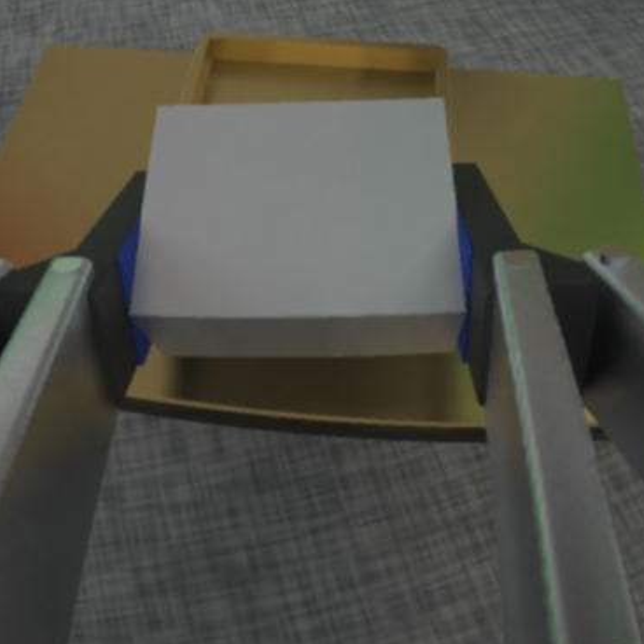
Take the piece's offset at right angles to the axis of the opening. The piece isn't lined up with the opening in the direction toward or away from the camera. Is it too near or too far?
Too near

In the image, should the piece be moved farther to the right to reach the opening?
Yes

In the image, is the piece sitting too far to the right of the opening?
No

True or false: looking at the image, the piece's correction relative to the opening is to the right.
True

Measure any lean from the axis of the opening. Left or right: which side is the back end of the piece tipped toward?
Left

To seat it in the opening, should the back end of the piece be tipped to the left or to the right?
right

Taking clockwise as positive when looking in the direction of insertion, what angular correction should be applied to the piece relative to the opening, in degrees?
5.2°

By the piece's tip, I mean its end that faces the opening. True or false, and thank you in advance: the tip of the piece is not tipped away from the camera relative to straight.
False

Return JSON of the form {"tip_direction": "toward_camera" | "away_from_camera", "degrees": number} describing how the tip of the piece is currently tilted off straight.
{"tip_direction": "away_from_camera", "degrees": 4.0}

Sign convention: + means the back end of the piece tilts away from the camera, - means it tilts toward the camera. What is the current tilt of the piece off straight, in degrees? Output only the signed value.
-4.0
